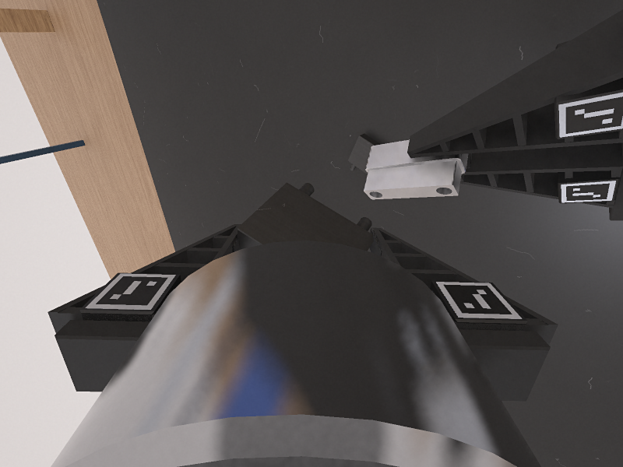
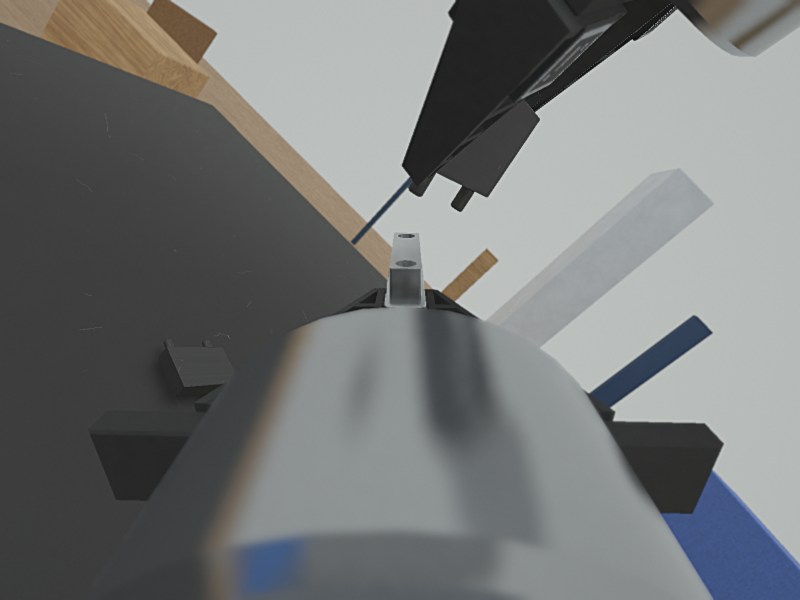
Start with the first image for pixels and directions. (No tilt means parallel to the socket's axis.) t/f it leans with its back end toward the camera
true
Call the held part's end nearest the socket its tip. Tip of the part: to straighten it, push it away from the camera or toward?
Toward
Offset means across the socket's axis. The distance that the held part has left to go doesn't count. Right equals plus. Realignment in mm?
29.1 mm
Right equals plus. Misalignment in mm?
-29.1 mm
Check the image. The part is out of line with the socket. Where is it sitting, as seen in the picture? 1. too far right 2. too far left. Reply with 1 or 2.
2
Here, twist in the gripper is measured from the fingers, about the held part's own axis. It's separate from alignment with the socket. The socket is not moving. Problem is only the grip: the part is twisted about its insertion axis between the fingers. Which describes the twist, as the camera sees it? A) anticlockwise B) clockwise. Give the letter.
B
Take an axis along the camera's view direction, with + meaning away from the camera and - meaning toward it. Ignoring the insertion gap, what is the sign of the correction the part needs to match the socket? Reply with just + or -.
-
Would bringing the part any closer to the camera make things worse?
No
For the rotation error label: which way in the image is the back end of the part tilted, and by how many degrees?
Left, 15°
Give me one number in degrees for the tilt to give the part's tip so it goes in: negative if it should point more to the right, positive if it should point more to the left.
+15°
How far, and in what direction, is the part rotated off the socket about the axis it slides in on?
40 degrees clockwise
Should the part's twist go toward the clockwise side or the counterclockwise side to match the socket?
counterclockwise
